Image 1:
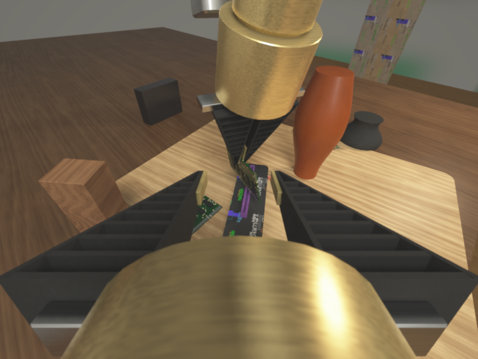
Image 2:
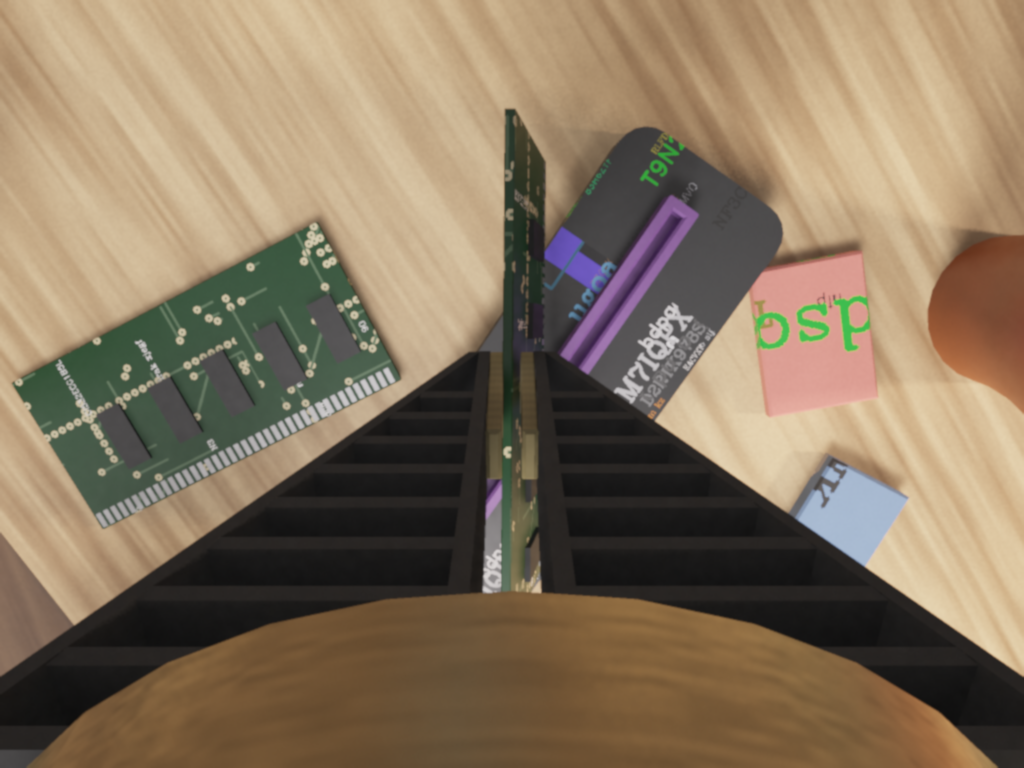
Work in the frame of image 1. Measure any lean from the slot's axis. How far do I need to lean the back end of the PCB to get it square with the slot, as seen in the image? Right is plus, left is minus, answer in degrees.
10°
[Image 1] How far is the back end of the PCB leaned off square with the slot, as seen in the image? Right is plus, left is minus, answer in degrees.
-10°
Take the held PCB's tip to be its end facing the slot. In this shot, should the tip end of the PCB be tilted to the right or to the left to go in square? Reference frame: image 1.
It should be tilted to the left.
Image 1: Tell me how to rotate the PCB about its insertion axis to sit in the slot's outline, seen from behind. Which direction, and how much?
Clockwise, 34 degrees
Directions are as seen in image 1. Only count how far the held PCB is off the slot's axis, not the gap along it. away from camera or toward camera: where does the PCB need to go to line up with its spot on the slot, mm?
toward camera, 1.0 mm
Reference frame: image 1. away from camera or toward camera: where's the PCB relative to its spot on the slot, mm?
away from camera, 1.0 mm
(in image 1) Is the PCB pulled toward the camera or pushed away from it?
pushed
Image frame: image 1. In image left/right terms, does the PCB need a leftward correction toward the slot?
No
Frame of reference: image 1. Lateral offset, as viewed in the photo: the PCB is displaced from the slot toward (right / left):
Left
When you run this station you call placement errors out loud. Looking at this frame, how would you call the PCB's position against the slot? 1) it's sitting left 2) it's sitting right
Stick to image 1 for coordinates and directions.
1
